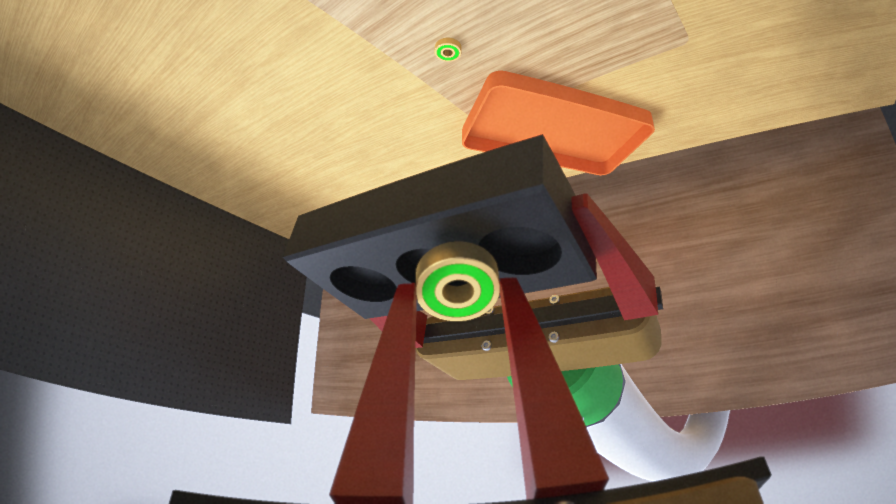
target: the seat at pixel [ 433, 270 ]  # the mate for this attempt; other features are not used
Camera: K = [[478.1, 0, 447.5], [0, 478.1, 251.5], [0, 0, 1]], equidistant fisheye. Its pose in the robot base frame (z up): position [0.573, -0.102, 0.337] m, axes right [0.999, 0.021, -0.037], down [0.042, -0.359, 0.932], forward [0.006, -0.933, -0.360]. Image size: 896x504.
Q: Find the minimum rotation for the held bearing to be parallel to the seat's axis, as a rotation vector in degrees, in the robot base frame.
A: [19, -7, 4]
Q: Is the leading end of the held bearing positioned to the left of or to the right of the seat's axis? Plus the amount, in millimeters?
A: Right, 7.7 mm
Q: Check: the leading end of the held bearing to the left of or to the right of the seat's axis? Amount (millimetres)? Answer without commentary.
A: Right, 7.7 mm
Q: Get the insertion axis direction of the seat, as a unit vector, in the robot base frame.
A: [0.10, -0.22, -0.97]
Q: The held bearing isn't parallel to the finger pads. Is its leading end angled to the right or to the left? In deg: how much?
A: 0°
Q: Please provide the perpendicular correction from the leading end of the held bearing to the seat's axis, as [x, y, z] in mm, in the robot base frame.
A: [-8.2, -9.9, 1.4]
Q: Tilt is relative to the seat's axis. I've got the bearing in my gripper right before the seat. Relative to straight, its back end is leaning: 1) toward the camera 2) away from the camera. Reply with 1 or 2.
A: 1
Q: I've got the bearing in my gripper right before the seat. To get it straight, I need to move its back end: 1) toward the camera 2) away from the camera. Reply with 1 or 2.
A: 2
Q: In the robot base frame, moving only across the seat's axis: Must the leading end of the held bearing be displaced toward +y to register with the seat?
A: No
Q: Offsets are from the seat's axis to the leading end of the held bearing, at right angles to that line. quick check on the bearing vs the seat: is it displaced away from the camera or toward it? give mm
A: toward the camera, 10.4 mm
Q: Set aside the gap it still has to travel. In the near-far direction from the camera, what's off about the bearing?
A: It's too near the camera.
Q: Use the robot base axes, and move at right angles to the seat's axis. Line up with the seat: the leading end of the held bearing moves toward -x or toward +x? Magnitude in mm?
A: -x, 8.2 mm
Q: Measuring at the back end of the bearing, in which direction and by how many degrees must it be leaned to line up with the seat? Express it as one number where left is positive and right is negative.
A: +7°
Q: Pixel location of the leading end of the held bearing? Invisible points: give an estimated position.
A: (457, 274)
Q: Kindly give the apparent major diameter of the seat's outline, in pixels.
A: 77 px
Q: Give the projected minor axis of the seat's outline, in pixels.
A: 40 px
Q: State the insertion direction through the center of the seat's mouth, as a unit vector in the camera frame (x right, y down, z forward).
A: [0.13, -0.82, 0.55]
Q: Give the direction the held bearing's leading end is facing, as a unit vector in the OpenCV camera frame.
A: [-0.02, -0.60, 0.80]
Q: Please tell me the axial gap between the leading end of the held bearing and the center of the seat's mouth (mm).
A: 6.4 mm
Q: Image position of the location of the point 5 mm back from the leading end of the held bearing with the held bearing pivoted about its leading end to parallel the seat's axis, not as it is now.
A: (455, 288)
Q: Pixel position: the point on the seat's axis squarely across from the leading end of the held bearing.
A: (430, 286)
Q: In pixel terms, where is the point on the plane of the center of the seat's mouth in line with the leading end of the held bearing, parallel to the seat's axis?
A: (459, 257)
